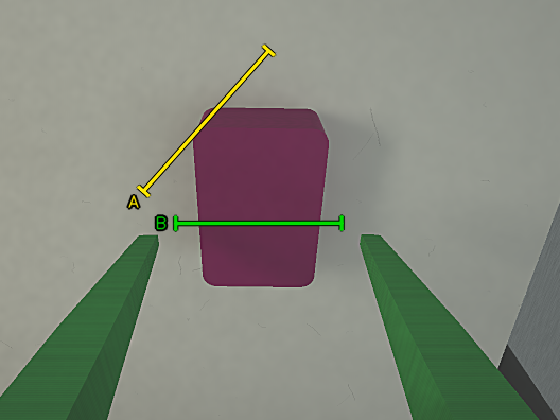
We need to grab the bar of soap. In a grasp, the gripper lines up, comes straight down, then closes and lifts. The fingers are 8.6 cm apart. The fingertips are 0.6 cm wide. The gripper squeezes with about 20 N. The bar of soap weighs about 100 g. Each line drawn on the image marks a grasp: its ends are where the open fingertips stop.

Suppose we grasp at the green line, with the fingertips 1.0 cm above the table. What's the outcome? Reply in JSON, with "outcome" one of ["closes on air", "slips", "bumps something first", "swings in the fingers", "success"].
{"outcome": "success"}
